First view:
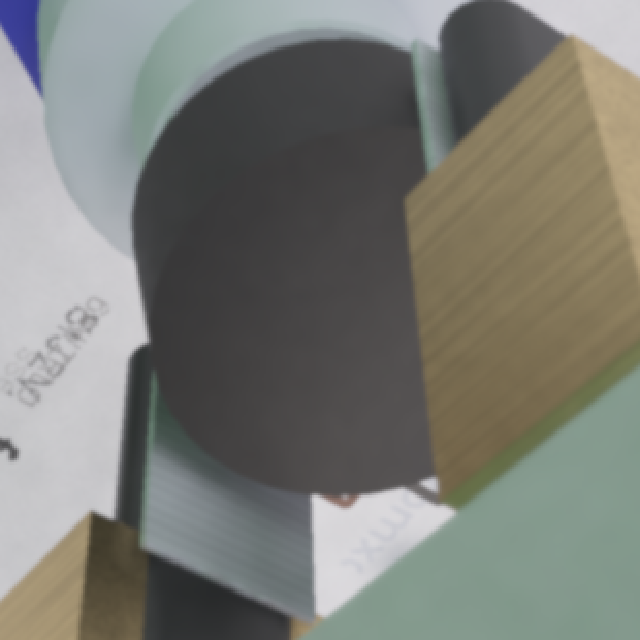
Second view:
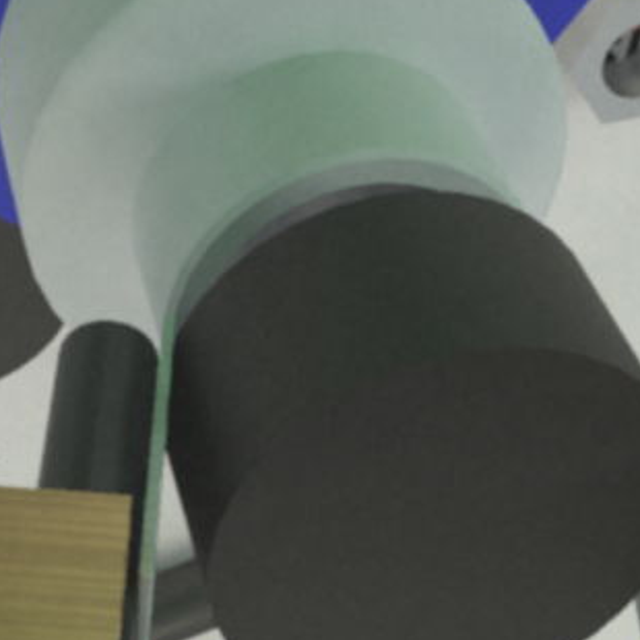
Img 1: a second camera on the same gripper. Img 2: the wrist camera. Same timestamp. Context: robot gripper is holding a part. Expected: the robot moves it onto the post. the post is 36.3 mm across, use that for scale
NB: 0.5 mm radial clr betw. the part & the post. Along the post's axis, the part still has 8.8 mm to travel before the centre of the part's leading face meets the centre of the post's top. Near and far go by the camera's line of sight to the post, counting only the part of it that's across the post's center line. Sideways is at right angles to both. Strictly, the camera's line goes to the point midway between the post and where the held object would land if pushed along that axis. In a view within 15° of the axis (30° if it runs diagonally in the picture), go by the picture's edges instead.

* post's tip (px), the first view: (309, 176)
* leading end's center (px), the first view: (322, 217)
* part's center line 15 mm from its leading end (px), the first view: (351, 290)
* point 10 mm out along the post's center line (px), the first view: (326, 219)
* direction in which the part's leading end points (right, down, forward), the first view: [-0.10, -0.46, 0.88]
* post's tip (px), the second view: (356, 317)
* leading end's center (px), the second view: (379, 377)
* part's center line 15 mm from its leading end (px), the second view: (429, 492)
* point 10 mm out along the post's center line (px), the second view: (386, 386)
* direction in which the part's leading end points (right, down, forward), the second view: [-0.20, -0.64, 0.74]
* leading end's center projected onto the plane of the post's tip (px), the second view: (353, 317)
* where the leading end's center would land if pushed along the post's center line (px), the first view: (307, 179)
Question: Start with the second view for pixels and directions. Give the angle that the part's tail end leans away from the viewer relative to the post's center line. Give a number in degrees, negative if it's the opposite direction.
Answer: 0
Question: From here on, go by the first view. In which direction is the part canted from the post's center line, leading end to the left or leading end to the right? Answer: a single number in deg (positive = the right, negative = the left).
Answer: 0
